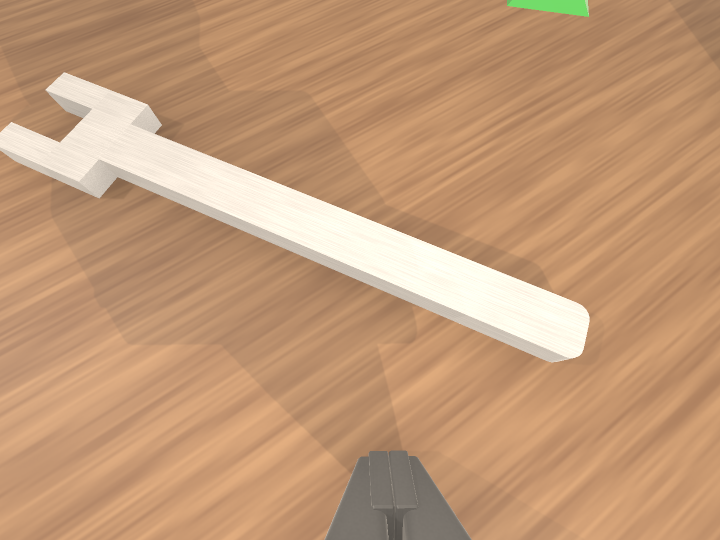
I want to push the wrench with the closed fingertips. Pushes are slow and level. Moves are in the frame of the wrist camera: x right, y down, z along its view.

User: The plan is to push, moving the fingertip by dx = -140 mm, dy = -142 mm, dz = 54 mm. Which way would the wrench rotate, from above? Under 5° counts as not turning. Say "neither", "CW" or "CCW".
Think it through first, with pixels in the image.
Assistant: The push goes from [387, 474] to [84, 108].
In the image, it goes mostly up.
The center of mass is at [251, 203].
The push's line passes left of the center of mass.
Pushing up, left of the center of mass, turns it clockwise.
Answer: CW

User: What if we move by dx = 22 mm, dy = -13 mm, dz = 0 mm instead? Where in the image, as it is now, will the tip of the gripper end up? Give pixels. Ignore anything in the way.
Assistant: [455, 433]
